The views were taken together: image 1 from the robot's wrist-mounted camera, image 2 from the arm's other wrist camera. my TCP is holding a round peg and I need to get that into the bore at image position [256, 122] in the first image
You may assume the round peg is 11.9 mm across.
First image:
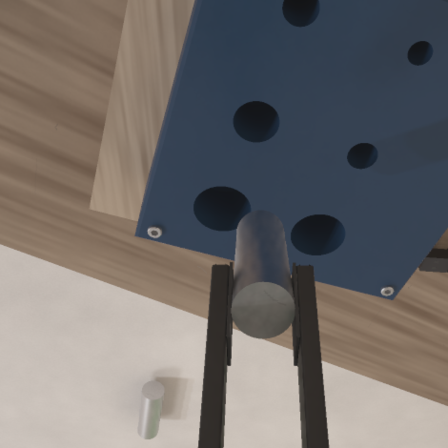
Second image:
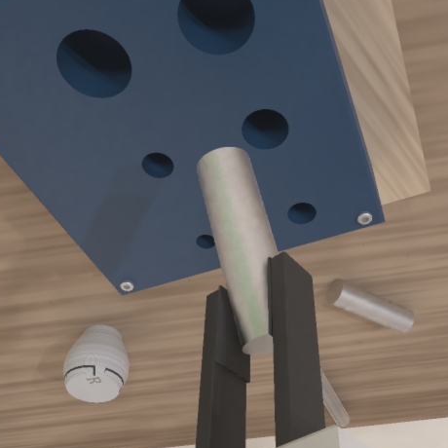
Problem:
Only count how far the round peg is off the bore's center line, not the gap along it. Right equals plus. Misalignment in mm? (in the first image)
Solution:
1.1 mm
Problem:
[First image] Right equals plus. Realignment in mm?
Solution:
-1.1 mm
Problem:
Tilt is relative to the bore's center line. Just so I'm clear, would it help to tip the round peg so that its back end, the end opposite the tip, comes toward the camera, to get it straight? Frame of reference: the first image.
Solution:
No
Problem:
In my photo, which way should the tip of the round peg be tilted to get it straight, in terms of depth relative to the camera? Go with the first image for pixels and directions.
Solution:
Toward the camera
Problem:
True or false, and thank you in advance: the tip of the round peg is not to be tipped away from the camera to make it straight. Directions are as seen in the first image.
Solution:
True
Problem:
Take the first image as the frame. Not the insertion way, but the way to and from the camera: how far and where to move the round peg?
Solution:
14.3 mm closer to the camera
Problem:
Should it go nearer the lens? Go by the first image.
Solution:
Yes
